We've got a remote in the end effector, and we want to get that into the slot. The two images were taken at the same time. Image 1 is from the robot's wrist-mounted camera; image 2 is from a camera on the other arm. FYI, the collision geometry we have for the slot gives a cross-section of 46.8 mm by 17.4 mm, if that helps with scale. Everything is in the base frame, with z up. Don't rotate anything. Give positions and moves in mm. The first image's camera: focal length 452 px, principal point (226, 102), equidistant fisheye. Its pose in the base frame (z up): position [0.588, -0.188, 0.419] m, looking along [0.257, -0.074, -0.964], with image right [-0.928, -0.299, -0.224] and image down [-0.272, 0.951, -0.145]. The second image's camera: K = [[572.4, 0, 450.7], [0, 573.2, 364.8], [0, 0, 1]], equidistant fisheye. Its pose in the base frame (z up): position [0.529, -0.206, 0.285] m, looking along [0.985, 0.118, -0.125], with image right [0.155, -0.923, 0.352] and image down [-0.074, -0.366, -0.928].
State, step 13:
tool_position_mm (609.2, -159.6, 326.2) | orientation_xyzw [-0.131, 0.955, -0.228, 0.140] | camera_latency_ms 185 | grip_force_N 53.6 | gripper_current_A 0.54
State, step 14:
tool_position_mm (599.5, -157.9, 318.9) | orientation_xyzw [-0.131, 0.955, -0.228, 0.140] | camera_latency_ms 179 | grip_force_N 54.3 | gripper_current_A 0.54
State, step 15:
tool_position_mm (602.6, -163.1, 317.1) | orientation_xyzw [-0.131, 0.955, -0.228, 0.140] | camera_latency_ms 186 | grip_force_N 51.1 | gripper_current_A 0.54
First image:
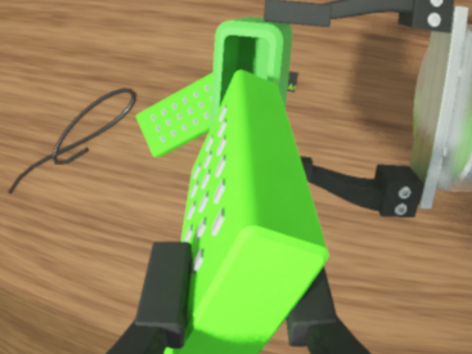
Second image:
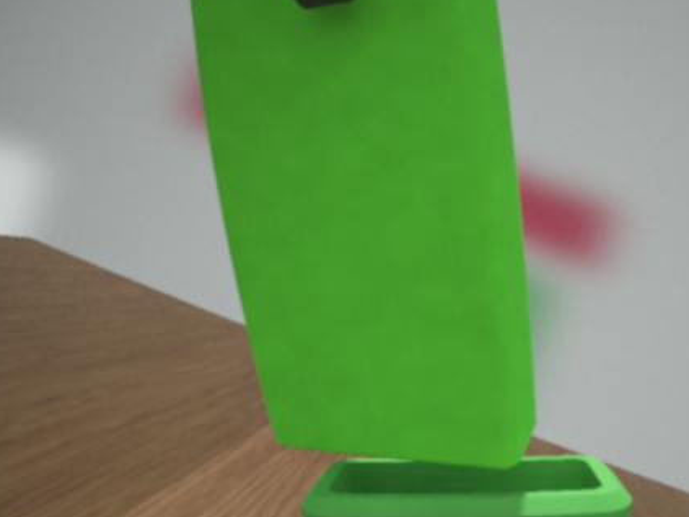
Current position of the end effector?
(602.6, -163.1, 317.1)

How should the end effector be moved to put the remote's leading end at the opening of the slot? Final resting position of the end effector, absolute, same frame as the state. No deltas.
(603.8, -176.1, 314.5)

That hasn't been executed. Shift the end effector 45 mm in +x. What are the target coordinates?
(647.6, -163.1, 317.1)
